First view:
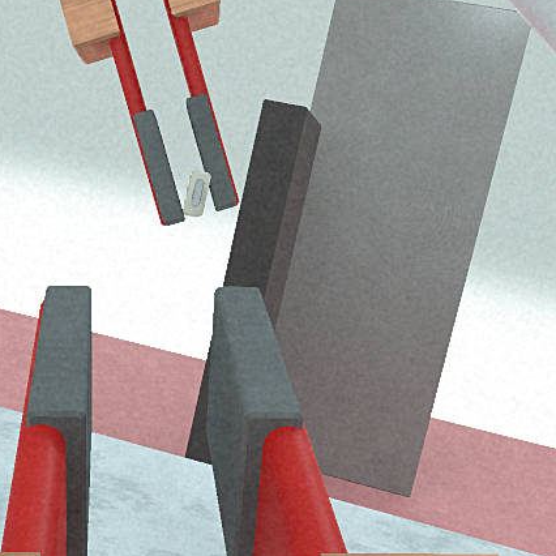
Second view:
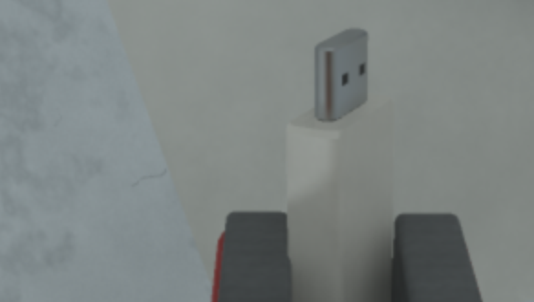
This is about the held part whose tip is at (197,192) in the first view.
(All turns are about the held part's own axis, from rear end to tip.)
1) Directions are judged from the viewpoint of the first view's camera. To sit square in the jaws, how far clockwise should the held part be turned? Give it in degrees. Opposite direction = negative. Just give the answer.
-28
